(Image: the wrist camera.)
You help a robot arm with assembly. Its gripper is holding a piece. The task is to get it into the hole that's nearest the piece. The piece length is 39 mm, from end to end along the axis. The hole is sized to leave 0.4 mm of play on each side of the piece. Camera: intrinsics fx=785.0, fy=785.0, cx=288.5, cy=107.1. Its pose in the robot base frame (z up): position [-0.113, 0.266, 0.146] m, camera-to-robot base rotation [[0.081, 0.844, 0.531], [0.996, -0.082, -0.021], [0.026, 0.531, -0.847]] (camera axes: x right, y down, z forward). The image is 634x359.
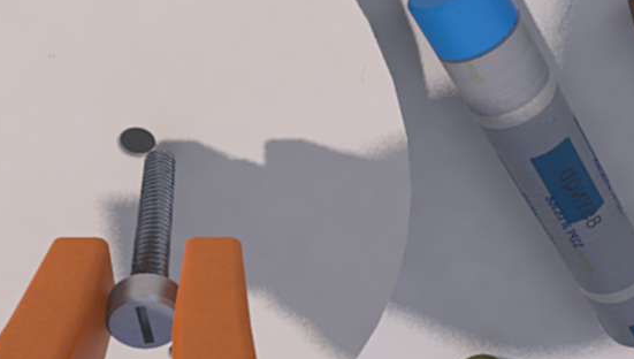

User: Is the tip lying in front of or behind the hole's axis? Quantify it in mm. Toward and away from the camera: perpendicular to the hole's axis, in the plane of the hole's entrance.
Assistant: 1.0 mm behind
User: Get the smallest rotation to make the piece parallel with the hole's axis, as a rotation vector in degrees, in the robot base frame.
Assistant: [3, -1, 0]
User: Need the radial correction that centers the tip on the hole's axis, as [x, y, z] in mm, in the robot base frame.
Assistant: [-2.6, -4.2, 0.0]
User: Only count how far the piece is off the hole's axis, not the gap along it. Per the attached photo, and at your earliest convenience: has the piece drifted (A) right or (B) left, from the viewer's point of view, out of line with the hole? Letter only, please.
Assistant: A
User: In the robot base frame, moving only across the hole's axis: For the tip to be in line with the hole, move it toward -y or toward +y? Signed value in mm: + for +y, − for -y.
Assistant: -4.2
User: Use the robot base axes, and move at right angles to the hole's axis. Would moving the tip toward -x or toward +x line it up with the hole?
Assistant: -x
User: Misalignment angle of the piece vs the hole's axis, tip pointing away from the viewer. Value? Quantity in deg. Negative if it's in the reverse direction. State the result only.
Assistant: -0.1
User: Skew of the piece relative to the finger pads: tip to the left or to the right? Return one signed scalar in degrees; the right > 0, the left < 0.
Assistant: -4.7
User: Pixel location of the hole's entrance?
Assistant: (137, 143)
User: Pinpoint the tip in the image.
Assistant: (160, 161)
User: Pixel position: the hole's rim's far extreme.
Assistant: (134, 158)
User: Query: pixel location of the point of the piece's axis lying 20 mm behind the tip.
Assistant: (153, 234)
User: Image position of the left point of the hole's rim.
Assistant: (118, 140)
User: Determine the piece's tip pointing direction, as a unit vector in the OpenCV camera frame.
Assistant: [-0.08, -0.54, 0.84]
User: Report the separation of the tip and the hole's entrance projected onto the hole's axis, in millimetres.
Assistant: 2.6
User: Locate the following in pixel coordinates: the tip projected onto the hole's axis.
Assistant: (135, 151)
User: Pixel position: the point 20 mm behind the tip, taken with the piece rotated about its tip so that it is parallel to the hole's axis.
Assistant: (146, 232)
